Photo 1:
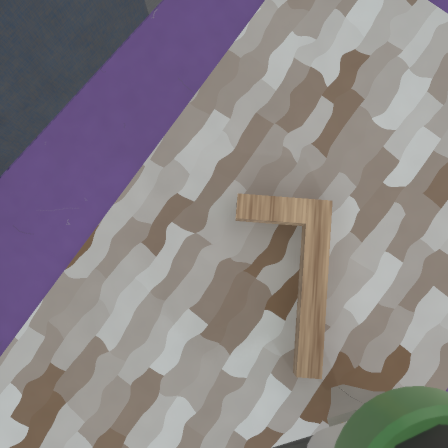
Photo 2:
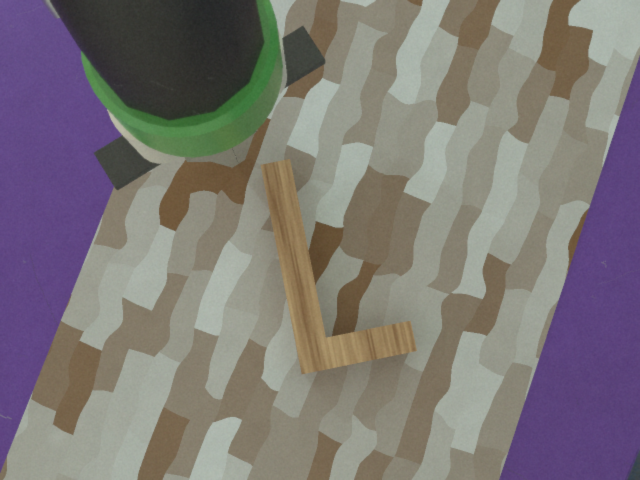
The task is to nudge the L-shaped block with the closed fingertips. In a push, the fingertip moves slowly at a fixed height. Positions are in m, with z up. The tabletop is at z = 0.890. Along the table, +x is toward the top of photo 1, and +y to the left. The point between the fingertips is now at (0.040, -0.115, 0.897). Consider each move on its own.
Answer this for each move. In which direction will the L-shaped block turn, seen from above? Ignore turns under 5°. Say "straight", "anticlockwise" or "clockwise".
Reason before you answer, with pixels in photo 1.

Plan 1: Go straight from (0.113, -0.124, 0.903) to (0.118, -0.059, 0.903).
Center of mass: (300, 265)
Path: (352, 290) to (259, 283)
Looking along the push, its line passes 0.015 m left of the center of mass.
Pushing on the left turns it clockwise.
Answer: clockwise

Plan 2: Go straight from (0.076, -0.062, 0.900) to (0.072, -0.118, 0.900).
Center of mass: (300, 265)
Path: (263, 343) to (344, 349)
Looking along the push, its line passes 0.056 m right of the center of mass.
Pushing on the right turns it counterclockwise.
Answer: anticlockwise

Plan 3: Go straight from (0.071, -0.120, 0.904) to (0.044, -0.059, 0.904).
Center of mass: (300, 265)
Path: (348, 351) to (260, 392)
Looking along the push, its line passes 0.068 m left of the center of mass.
Pushing on the left turns it clockwise.
Answer: clockwise

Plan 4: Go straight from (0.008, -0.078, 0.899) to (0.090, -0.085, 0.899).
Center of mass: (300, 265)
Path: (287, 443) to (295, 323)
Looking along the push, its line passes 0.001 m left of the center of mass.
That leaves almost no lever to turn it.
Answer: straight

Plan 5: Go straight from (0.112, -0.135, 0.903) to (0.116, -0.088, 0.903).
Center of mass: (300, 265)
Path: (367, 291) to (300, 286)
Looking along the push, its line passes 0.015 m left of the center of mass.
Pushing on the left turns it clockwise.
Answer: clockwise
